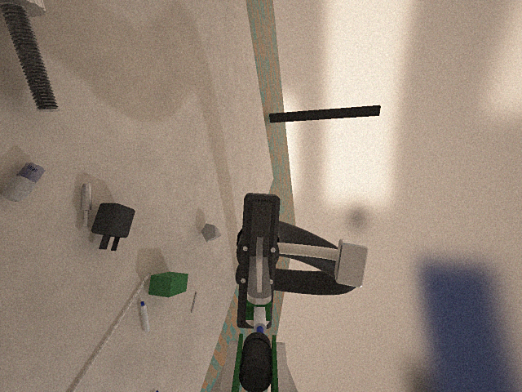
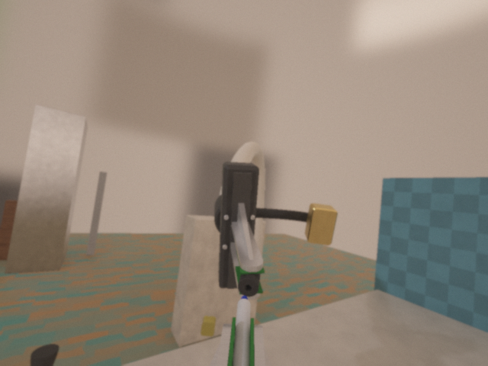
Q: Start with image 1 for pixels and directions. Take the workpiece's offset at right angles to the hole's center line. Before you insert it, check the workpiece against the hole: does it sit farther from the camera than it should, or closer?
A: Farther

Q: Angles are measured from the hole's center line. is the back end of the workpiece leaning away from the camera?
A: no

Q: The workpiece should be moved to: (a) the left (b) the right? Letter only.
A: a

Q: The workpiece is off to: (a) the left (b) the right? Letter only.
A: b

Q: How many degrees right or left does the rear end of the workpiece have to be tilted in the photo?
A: 2° right.
